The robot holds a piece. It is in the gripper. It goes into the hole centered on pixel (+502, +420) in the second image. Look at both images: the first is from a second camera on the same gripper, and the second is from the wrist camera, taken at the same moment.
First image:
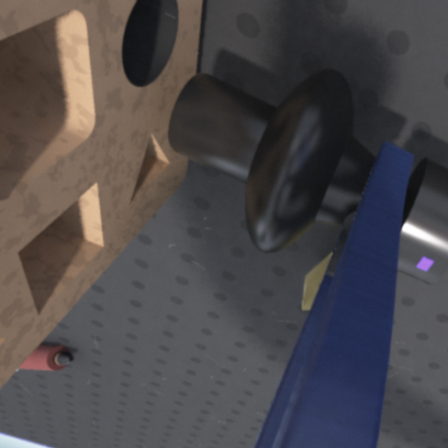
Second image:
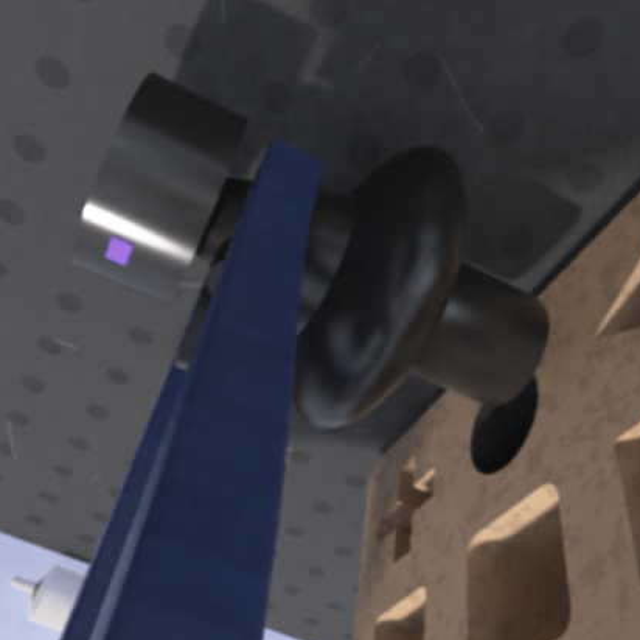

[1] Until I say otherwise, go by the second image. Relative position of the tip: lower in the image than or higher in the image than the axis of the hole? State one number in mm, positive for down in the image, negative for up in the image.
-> -14.1
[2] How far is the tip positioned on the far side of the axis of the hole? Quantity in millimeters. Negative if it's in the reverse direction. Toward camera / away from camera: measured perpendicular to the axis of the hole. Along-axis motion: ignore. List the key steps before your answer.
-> The second image: tip at [513, 353], hole at [502, 420]
The first image: tip at [189, 112], hole at [152, 37]
Let g be the gap along the axis, d the offset away from the second image's camera, and s the offset downward in the second image
s ≈ -14.1 mm
In the second image it looks 3.3 mm out along the axis: 0.88 g + 0.47 d + 0.02 s = 3.3
In the first image it looks 14.3 mm across the axis (down is positive): -0.96 d - 0.28 s = 14.3
Solving: g = 9.8 mm, d = -10.8 mm
=> -10.8
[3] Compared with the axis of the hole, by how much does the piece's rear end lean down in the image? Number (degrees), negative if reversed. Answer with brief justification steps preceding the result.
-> Tip at [513, 353]
50 mm back along its center line: [292, 252]
If it were straight, that would be at [292, 252]
The difference has a component of 0.0 px down in the image
At about 5.32 px/mm, that's 0.0 / 5.32 = 0.0 mm
Its rear end leans asin(0.0 / 50) = 0° that way
=> 0
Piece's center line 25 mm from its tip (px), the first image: [274, 151]
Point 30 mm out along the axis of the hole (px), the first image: [268, 94]
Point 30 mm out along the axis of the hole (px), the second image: [385, 370]
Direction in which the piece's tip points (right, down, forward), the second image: [0.90, 0.38, 0.23]
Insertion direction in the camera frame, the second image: [0.90, 0.38, 0.23]
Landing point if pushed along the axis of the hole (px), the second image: [552, 370]
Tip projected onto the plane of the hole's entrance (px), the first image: [154, 96]
